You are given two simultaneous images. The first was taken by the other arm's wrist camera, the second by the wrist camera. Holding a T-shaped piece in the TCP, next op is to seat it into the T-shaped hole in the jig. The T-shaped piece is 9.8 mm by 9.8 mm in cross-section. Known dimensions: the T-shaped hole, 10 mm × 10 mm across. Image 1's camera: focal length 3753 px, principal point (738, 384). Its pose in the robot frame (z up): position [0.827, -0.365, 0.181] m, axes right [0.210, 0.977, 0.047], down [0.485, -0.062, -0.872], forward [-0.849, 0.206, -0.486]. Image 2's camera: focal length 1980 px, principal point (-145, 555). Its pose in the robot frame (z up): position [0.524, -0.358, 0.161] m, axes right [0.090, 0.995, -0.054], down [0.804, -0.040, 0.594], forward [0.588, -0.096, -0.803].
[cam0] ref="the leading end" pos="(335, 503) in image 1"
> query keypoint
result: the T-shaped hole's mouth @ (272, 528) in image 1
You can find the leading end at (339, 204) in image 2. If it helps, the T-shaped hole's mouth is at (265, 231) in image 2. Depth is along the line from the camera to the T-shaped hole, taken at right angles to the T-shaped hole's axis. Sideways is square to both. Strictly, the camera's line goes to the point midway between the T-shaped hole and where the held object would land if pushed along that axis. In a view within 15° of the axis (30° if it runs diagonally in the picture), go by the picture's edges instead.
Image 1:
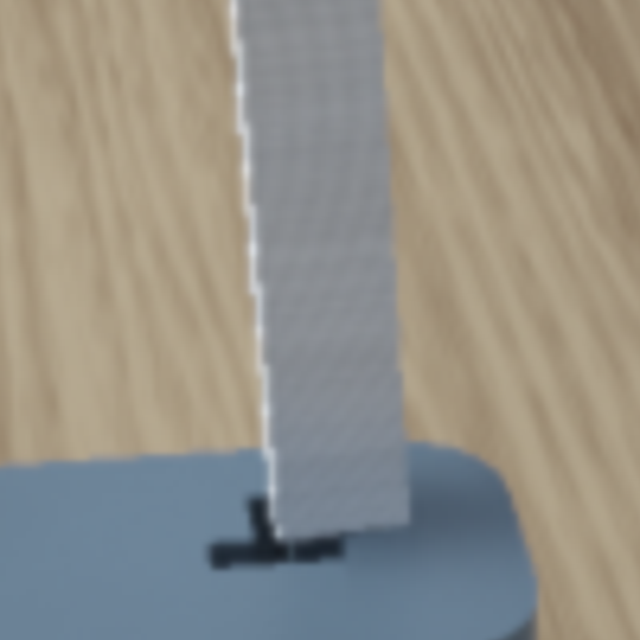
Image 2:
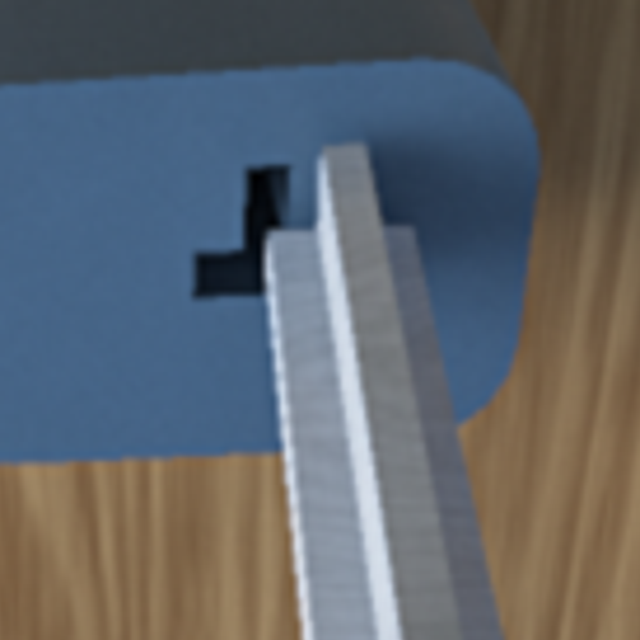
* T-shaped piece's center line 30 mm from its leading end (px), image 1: (311, 149)
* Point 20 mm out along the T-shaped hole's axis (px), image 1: (268, 289)
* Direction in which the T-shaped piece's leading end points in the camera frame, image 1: [0.00, 0.85, 0.53]
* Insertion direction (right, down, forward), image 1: [-0.05, 0.87, 0.49]
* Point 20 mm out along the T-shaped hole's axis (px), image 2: (302, 382)
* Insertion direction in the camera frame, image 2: [0.05, -0.59, 0.80]
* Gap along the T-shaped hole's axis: 0.6 mm
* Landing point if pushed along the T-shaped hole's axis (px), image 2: (338, 201)
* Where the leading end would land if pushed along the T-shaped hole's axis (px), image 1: (335, 510)
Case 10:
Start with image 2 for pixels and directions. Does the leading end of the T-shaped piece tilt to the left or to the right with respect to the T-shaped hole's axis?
Right
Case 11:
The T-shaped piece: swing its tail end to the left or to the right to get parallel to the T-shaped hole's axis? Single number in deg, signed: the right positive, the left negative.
4
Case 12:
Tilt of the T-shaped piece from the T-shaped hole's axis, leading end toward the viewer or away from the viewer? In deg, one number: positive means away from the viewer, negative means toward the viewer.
-1
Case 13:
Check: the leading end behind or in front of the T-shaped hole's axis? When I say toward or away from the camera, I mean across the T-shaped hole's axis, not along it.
In front
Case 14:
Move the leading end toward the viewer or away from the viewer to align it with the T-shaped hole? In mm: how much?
Away, 0.6 mm
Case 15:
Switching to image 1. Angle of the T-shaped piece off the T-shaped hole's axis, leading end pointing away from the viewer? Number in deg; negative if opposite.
3
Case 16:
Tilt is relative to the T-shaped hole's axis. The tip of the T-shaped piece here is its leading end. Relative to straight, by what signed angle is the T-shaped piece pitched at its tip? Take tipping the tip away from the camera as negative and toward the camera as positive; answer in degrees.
-3°
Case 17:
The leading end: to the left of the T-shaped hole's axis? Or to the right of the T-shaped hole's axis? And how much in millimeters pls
Right, 4.7 mm
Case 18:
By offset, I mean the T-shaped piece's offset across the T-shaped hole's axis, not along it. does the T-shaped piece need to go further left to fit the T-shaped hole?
yes
